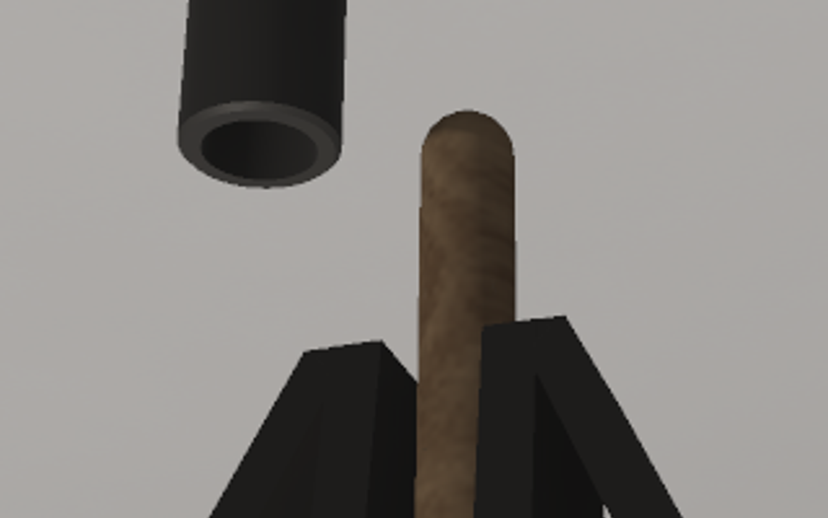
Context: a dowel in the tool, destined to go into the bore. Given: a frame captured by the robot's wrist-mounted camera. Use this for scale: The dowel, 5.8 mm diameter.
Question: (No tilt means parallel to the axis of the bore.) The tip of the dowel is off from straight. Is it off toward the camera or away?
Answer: toward
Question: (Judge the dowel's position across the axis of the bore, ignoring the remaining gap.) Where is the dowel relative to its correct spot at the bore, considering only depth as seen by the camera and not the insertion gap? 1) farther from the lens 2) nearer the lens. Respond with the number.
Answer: 2
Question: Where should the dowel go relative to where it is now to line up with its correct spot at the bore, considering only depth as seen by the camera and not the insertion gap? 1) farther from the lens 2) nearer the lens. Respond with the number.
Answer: 1
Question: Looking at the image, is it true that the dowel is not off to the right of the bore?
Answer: No
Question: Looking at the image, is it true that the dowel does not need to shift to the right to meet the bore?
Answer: Yes
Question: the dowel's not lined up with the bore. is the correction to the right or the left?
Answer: to the left
